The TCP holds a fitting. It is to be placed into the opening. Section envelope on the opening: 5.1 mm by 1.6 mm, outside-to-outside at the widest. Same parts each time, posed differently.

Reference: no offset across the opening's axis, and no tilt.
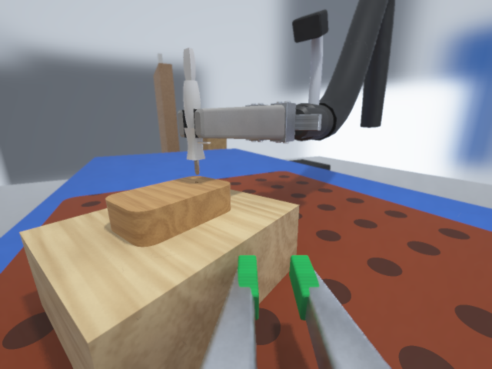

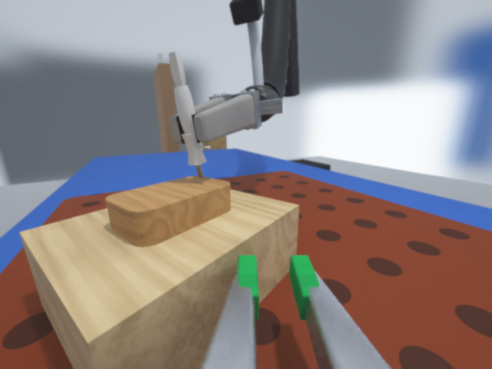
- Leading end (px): (200, 177)
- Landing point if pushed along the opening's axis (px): (200, 181)
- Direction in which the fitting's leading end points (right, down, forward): [0.12, 0.91, 0.39]

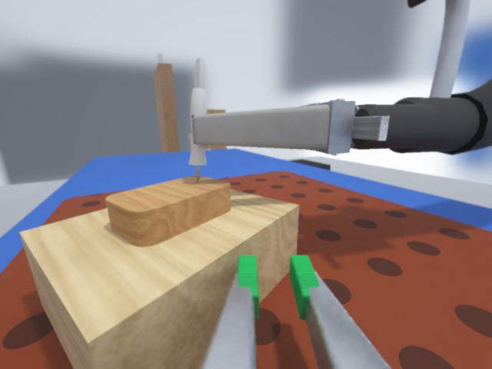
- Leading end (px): (197, 180)
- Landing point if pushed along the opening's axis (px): (197, 182)
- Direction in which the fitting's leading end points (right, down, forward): [-0.06, 0.98, 0.20]

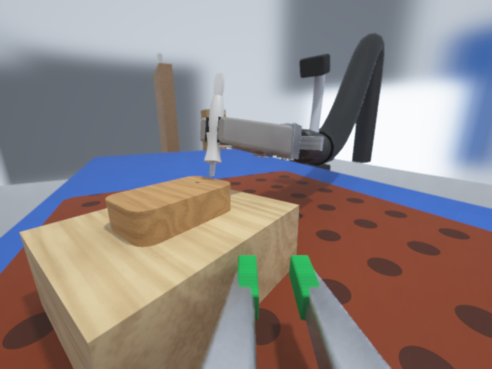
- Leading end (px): (211, 176)
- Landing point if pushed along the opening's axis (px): (211, 180)
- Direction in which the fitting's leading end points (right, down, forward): [-0.07, 0.99, -0.07]

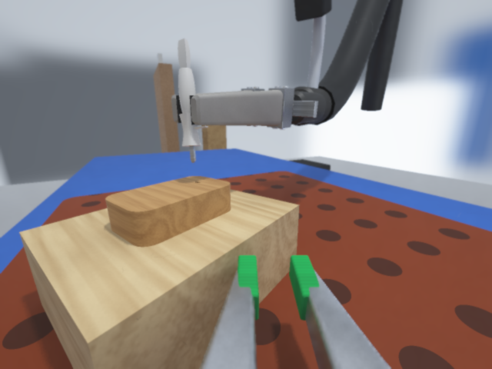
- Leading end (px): (193, 162)
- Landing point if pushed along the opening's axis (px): (194, 183)
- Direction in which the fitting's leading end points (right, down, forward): [0.06, 0.99, 0.11]
